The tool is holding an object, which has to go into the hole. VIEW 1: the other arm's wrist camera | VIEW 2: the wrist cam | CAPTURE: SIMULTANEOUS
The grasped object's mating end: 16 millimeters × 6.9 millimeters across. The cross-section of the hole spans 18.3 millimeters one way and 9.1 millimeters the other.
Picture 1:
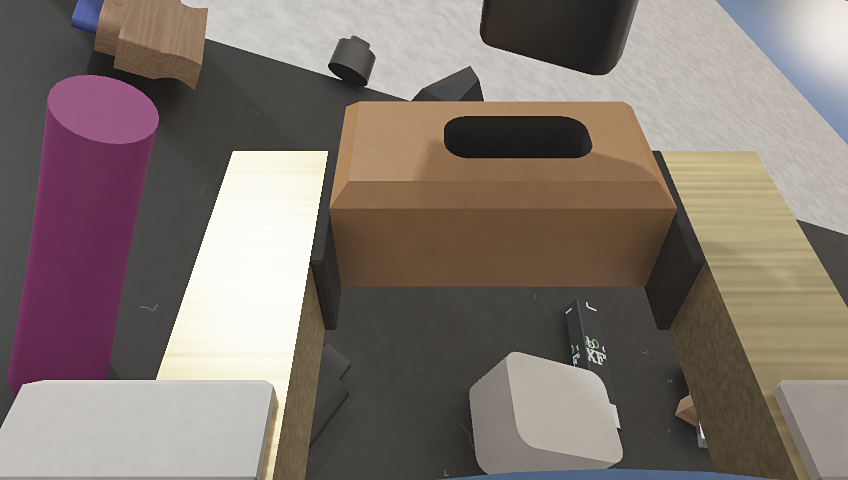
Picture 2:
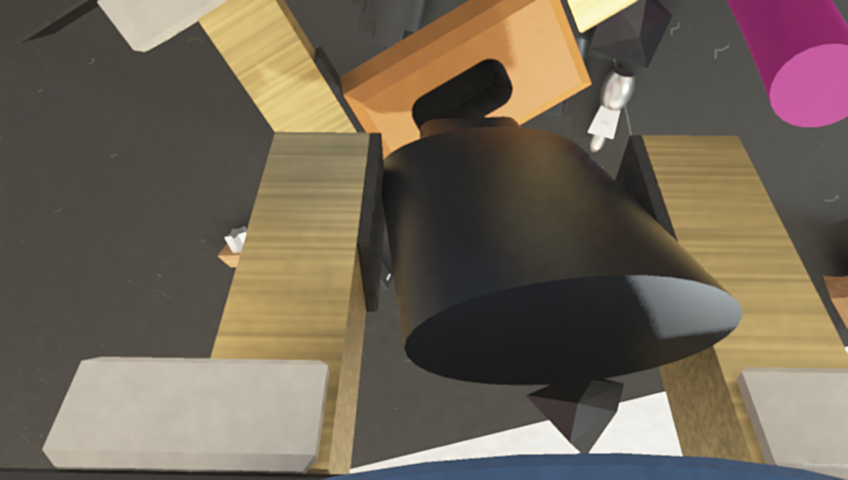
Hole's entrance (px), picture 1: (516, 136)
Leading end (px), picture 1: (548, 48)
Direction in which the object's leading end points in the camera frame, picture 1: [-0.05, 0.70, 0.71]
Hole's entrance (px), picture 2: (462, 101)
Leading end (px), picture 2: (468, 137)
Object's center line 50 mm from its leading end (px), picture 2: (573, 324)
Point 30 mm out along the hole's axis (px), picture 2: (512, 160)
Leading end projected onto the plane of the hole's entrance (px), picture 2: (454, 118)
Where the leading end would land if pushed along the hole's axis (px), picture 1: (536, 127)
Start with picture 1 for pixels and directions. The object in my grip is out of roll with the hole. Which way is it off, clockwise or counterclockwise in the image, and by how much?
Clockwise, by 27°.
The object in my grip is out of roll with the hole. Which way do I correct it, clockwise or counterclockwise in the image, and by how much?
Counterclockwise, by 27°.
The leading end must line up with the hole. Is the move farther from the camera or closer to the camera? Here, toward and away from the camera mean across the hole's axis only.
Closer
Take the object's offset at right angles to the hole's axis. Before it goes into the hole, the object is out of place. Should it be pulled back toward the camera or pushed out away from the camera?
Pulled back
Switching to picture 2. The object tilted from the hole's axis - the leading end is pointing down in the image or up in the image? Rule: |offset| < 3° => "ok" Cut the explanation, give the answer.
ok
